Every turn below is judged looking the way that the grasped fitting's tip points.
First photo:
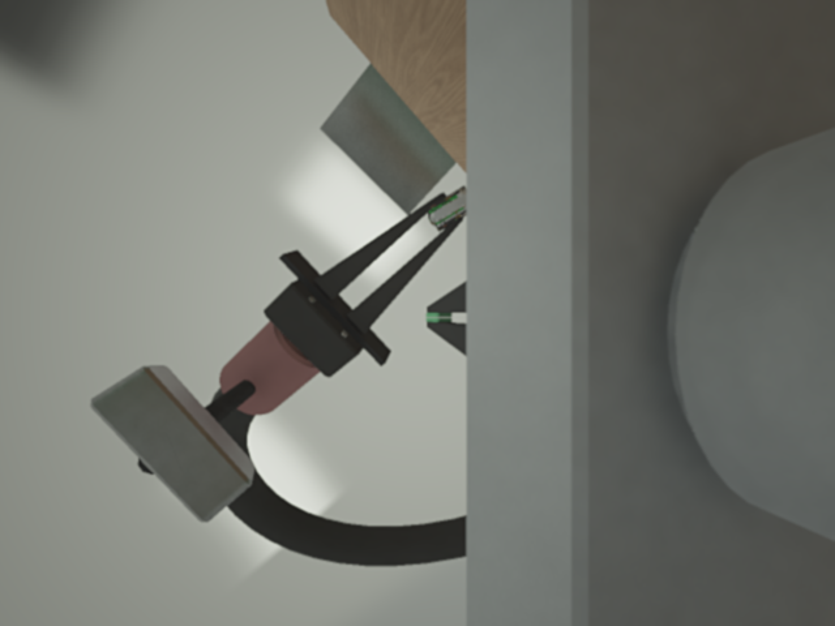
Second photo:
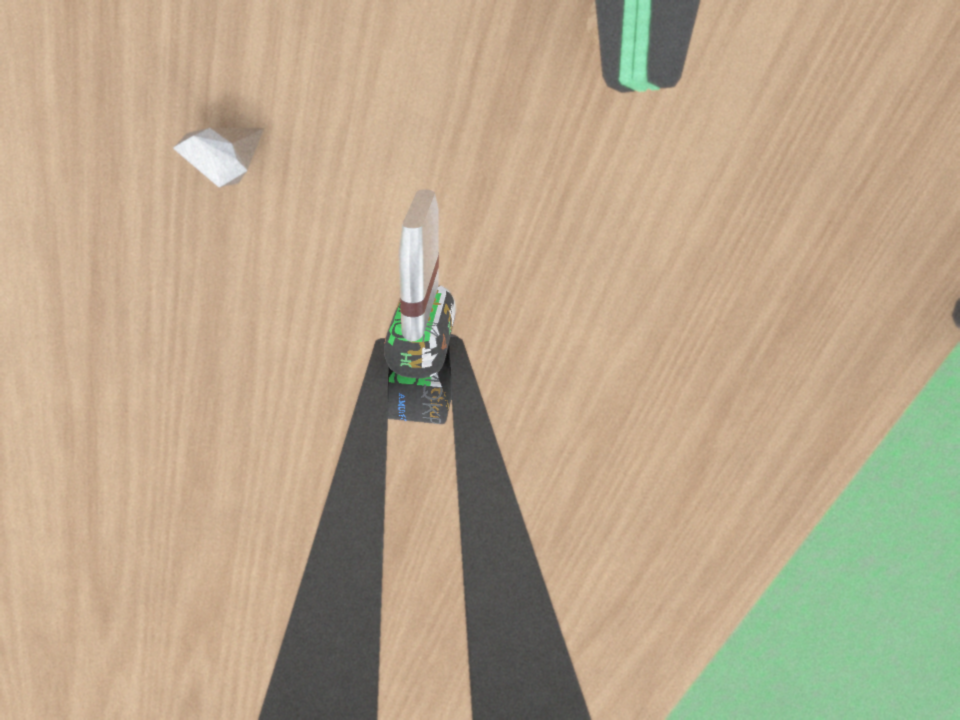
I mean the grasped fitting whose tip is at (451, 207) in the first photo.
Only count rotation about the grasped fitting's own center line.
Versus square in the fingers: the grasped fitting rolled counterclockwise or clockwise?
counterclockwise
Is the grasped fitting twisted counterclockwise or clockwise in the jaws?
counterclockwise
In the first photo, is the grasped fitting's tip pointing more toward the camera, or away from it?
toward
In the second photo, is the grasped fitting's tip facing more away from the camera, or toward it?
toward
